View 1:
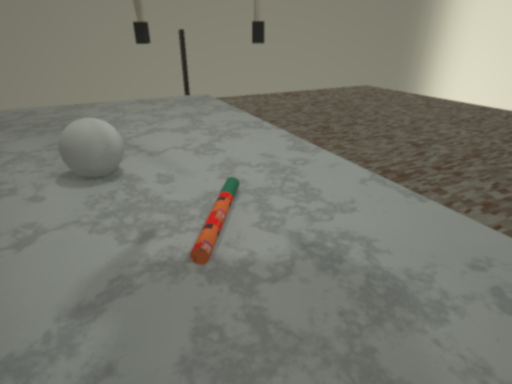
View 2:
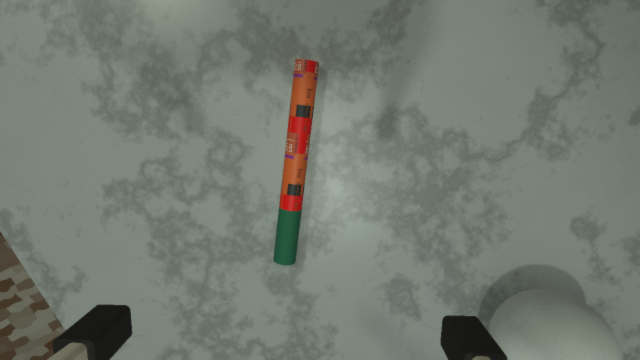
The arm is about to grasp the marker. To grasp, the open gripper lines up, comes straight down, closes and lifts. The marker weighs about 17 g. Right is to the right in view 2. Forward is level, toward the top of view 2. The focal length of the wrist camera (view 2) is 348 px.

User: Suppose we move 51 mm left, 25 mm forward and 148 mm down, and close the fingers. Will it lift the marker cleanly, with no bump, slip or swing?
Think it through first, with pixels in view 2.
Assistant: Open fingertips: (173, 163) and (298, 166)
Their height above the table: 10 mm
Way in: a finger hits the marker at (299, 162).
Answer: No
